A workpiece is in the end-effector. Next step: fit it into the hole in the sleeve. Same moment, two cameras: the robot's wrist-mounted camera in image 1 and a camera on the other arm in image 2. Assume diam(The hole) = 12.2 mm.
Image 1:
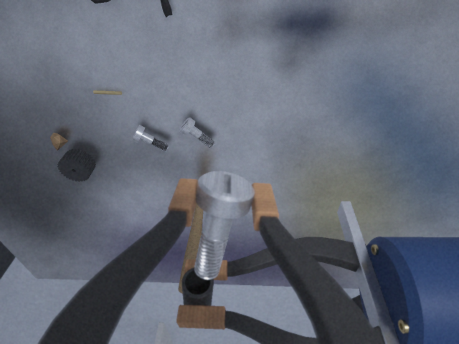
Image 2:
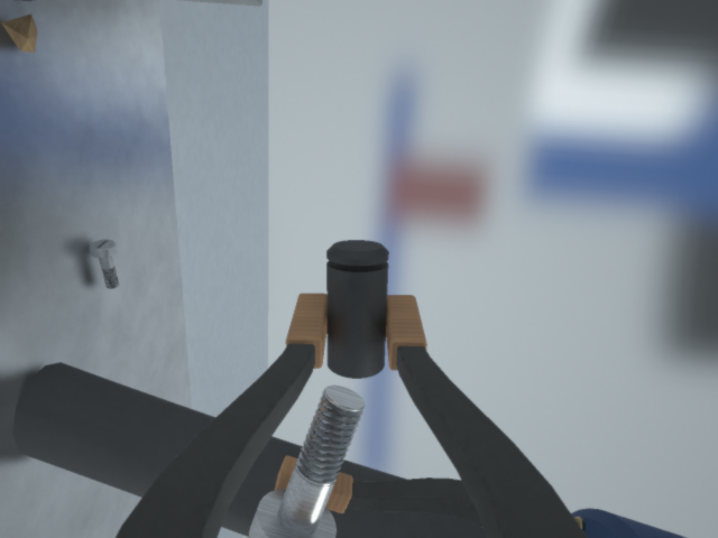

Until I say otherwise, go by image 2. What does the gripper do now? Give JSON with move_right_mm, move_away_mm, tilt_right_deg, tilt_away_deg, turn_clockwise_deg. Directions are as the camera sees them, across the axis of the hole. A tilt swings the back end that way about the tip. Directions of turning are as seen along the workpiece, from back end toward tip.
{"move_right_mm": 2.7, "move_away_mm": 3.7, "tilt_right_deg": 19, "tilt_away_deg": 7, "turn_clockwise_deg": 0}
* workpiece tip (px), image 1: [206, 270]
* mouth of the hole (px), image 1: [197, 281]
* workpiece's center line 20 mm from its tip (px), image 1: [214, 236]
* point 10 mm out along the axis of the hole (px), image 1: [197, 272]
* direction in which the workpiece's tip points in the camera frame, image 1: [-0.20, 0.88, 0.42]
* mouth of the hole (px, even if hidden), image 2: [355, 364]
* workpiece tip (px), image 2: [345, 396]
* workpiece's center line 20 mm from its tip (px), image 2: [319, 461]
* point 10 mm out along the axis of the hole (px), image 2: [355, 397]
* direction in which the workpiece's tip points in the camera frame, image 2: [0.34, -0.93, -0.15]
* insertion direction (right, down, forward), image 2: [0.01, -0.96, -0.27]
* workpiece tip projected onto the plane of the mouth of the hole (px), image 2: [345, 371]
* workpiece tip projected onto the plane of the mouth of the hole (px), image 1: [206, 276]
